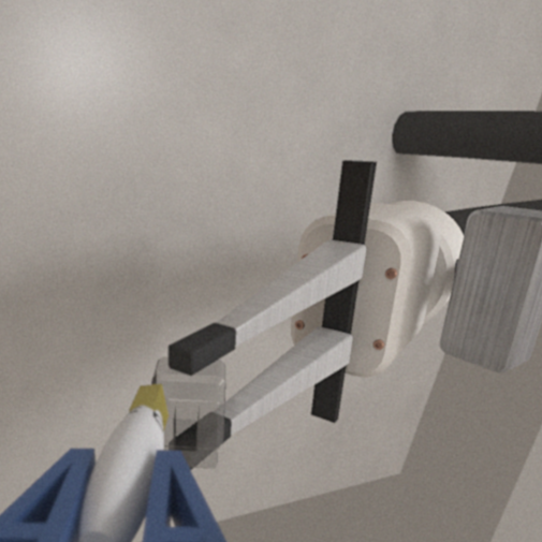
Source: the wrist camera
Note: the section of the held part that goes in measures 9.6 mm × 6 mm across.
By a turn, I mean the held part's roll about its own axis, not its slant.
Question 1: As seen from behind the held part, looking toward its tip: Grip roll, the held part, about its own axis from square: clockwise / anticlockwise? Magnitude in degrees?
anticlockwise, 10.5 degrees
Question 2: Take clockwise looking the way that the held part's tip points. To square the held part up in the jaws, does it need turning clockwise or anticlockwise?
clockwise
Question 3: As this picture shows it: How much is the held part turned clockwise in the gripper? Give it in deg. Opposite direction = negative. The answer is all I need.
-10.5
